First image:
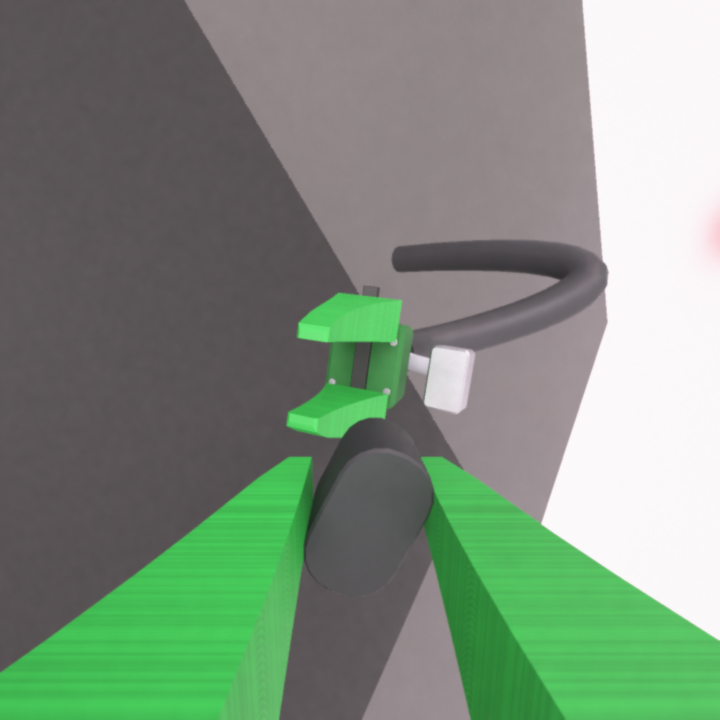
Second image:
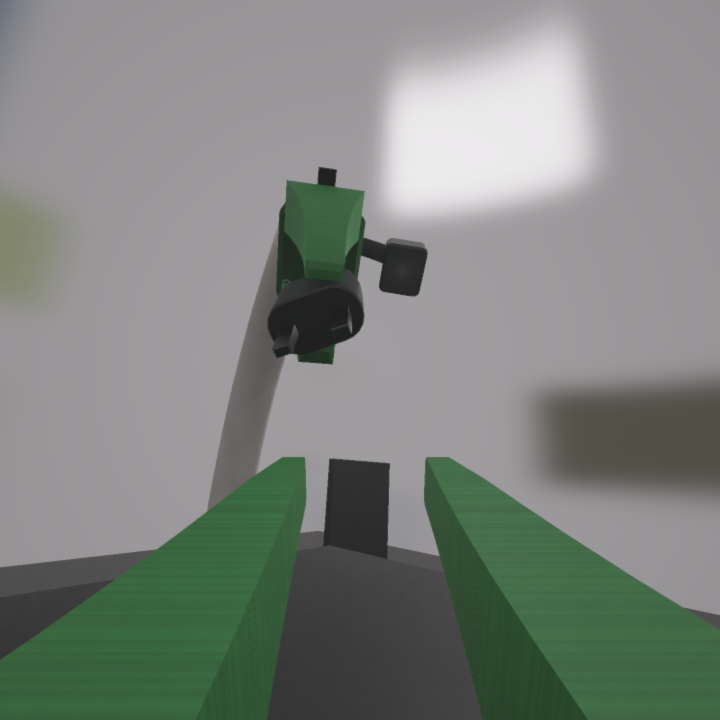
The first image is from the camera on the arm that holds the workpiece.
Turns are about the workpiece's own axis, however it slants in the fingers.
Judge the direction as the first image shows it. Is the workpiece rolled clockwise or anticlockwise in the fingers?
Clockwise

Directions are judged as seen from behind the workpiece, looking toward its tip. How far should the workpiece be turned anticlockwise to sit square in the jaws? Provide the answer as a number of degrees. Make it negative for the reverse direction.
27

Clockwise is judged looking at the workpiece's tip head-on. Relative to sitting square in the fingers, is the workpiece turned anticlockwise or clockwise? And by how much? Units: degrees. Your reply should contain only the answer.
27 deg anticlockwise

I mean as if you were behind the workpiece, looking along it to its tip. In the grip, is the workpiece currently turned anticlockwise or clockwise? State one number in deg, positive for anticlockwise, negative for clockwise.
-27
